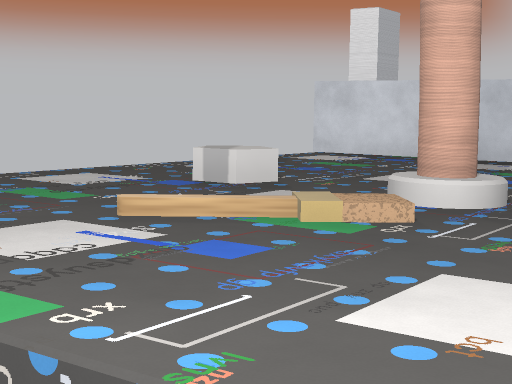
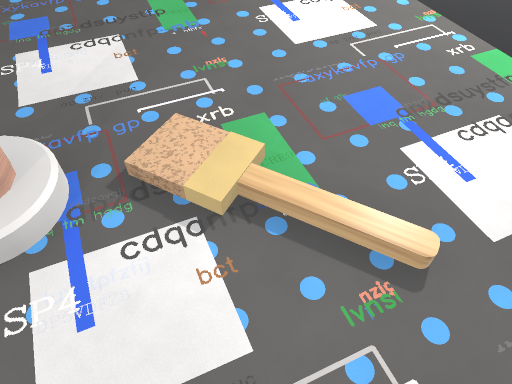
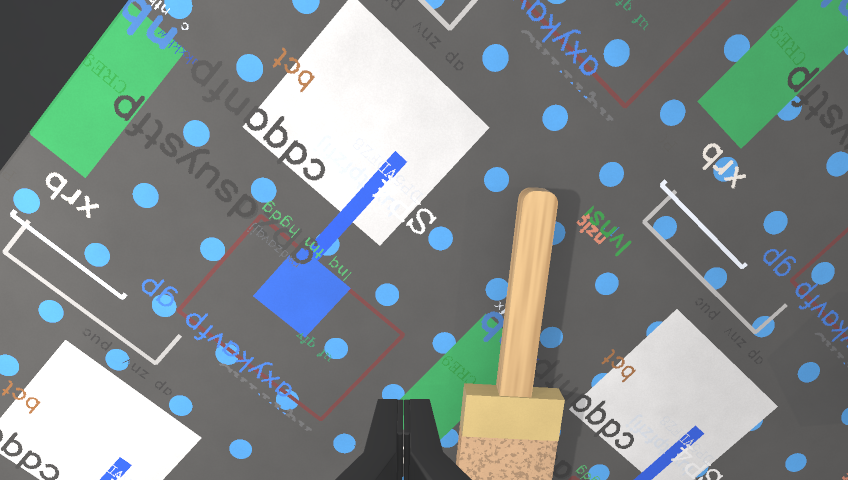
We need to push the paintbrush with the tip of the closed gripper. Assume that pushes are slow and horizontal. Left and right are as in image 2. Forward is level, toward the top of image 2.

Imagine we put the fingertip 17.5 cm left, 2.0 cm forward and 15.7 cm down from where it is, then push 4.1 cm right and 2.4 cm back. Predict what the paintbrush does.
It slides along with almost no turn.
